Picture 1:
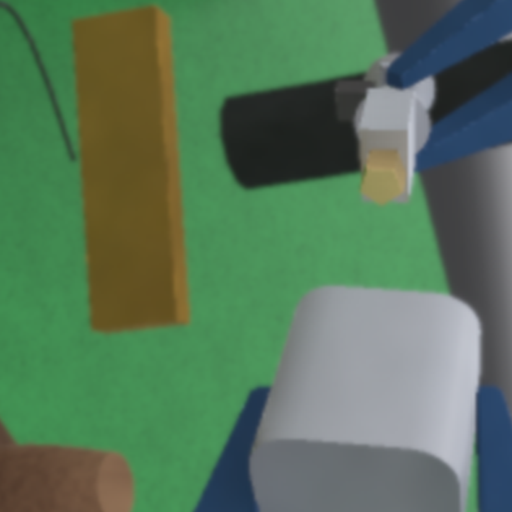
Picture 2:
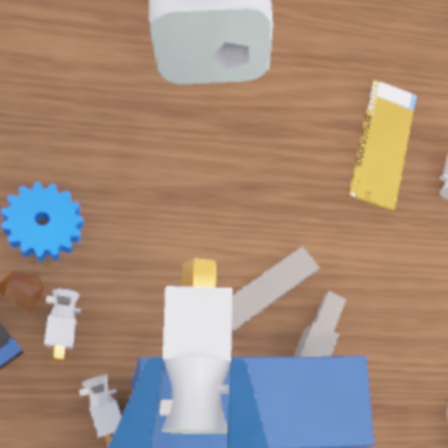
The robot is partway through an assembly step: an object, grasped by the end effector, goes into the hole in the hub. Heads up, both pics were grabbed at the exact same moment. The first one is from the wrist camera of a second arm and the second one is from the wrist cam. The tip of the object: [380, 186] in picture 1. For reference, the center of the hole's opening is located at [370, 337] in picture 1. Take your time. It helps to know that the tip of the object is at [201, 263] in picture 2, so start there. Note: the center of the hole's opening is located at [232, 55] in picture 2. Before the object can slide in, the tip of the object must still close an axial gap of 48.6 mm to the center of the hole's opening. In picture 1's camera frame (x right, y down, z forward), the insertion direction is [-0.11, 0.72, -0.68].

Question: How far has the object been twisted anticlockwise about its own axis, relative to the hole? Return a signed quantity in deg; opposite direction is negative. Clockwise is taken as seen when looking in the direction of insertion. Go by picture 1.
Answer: 0.0

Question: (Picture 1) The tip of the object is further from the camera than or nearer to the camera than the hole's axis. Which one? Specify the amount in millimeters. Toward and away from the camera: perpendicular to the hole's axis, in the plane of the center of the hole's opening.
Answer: 11 mm further

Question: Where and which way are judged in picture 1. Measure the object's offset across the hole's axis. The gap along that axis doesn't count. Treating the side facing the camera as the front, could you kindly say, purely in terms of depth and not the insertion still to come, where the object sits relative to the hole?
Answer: Behind it

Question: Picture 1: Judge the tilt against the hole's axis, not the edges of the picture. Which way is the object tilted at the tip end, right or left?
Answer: Right

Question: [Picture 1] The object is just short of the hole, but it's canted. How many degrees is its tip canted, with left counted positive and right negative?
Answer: -2.2°

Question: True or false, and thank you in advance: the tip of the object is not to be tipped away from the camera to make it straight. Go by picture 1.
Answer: False

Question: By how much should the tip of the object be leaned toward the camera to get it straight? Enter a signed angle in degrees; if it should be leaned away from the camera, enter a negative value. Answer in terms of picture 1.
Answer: -5.5°

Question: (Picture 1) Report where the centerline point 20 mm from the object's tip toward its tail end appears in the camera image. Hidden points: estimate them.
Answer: [391, 131]

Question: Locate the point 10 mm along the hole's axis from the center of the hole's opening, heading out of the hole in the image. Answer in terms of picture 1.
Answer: [381, 289]

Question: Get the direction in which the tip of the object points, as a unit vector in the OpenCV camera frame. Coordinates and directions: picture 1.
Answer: [-0.05, 0.67, -0.74]

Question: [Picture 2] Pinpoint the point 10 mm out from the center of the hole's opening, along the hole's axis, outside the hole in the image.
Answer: [234, 93]

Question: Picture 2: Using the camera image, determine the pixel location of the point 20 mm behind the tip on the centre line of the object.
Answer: [198, 350]

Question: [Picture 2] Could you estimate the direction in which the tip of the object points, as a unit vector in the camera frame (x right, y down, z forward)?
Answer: [0.02, -0.99, 0.16]

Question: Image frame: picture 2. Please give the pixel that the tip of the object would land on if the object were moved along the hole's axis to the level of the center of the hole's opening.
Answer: [191, 76]

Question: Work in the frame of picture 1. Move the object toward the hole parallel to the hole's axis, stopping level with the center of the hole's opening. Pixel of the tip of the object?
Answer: [328, 385]
